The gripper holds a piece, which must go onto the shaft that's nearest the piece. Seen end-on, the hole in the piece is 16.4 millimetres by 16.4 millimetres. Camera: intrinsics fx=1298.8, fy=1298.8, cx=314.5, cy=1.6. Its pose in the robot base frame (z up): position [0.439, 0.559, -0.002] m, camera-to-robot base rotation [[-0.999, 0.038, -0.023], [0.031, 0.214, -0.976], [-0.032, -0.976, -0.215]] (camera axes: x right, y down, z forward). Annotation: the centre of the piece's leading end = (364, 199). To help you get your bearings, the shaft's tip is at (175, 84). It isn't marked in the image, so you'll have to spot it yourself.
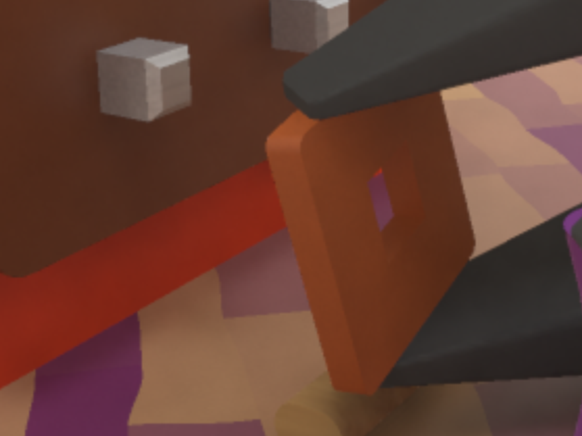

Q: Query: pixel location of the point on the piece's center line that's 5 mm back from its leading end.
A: (388, 200)

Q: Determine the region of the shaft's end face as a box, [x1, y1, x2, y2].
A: [160, 58, 191, 110]

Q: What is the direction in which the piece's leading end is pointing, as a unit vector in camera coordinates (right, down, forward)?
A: [-0.85, 0.05, 0.53]

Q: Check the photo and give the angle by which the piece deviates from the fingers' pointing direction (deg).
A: 51.7 degrees

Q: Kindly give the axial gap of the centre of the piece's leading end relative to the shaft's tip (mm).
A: 41.6 mm

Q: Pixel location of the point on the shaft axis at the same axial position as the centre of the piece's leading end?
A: (352, 114)

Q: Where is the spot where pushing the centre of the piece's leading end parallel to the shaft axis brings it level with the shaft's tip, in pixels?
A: (191, 162)

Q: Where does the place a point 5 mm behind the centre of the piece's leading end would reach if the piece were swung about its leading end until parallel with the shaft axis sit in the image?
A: (387, 204)

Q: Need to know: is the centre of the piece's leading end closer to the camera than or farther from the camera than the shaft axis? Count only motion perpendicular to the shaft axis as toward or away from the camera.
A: farther

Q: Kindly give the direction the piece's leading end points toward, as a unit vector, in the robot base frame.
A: [0.84, -0.53, -0.14]

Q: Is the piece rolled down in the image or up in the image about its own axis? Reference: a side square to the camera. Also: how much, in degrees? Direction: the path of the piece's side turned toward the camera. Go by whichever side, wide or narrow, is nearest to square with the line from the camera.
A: down, 30.4 degrees

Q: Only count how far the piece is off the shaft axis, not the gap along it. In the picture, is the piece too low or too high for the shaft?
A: It's too low in the picture.

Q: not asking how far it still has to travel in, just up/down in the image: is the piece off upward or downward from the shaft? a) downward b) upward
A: a

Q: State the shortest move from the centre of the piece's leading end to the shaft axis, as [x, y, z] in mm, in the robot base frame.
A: [2.0, 2.7, 17.3]

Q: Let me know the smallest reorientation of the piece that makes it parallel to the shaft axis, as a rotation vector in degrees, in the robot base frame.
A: [-5, -6, -4]

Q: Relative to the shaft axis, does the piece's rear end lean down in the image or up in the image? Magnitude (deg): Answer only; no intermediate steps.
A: up, 8.8 degrees

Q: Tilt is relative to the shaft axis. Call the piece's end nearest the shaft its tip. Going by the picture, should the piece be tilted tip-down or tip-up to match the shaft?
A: tip-up

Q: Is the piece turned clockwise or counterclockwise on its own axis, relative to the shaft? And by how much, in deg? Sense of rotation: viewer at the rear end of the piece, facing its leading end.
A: counterclockwise, 10.8 degrees

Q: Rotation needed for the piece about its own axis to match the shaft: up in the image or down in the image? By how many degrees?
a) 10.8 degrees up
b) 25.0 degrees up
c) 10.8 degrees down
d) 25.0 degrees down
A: a

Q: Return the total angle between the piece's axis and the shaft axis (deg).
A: 8.8 degrees
